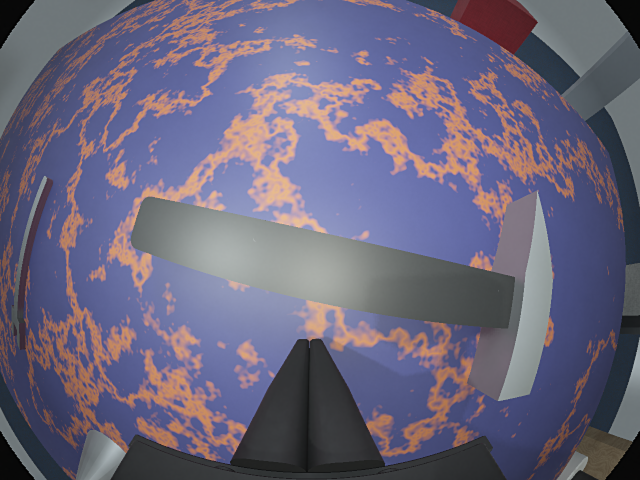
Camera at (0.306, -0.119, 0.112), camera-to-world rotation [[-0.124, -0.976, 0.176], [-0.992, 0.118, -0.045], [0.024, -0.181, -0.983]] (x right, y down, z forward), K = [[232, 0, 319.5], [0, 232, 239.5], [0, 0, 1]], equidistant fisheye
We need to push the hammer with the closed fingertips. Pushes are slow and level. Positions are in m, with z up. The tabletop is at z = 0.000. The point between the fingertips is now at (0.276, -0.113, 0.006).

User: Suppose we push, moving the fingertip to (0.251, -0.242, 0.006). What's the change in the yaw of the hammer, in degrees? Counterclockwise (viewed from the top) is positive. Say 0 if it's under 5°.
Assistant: 38

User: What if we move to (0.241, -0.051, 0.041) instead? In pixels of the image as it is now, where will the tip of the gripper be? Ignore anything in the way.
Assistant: (173, 444)
